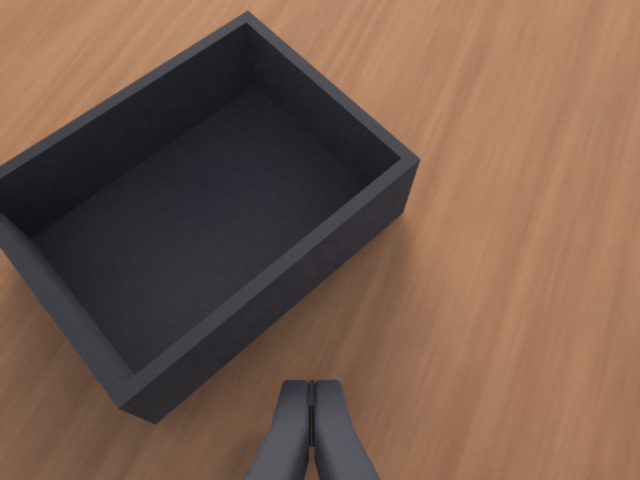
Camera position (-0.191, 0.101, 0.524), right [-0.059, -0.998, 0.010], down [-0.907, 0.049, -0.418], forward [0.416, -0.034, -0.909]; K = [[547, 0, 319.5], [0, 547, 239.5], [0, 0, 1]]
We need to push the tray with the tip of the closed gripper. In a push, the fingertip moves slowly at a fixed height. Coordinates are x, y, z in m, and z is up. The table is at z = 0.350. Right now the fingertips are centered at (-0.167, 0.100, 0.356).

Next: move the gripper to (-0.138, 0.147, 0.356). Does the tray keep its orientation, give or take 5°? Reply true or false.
false
